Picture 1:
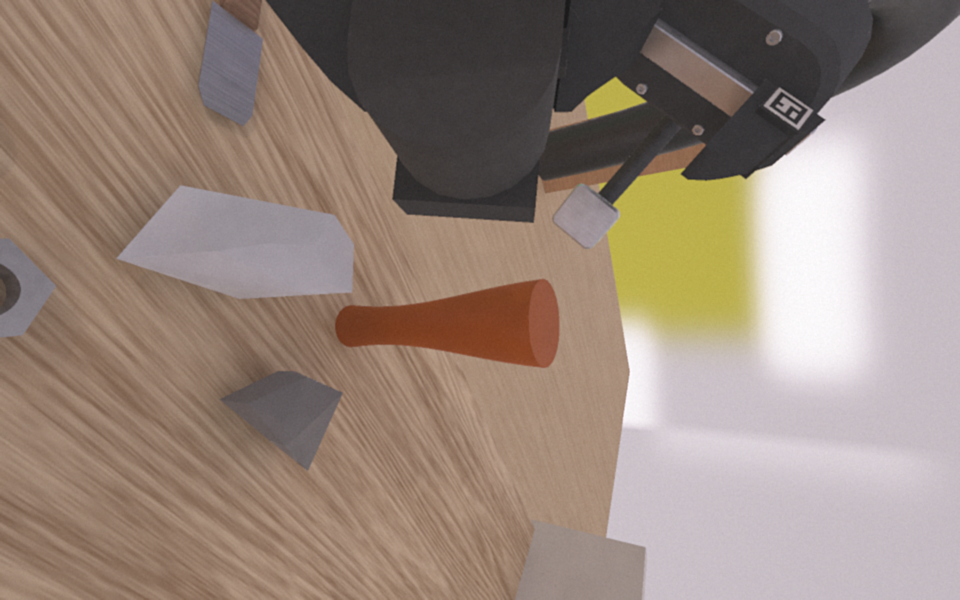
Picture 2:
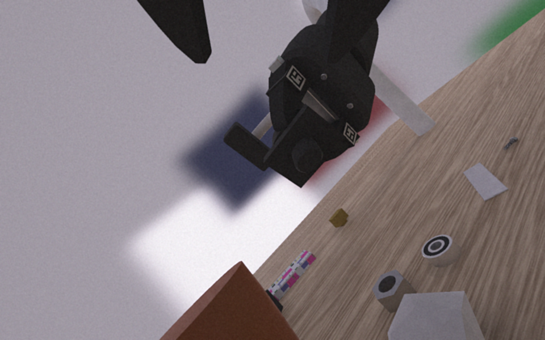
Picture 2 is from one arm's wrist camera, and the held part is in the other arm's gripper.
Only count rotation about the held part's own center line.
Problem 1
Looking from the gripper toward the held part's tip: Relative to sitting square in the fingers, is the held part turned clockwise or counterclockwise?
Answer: clockwise

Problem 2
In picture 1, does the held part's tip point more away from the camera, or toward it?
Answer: away

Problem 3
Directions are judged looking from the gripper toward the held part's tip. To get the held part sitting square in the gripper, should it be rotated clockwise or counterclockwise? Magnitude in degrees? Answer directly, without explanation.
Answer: counterclockwise, 5.3°

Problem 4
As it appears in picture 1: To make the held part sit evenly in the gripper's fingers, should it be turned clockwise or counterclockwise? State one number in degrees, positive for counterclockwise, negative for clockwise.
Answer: 5.3

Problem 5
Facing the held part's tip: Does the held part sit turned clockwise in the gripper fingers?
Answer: no
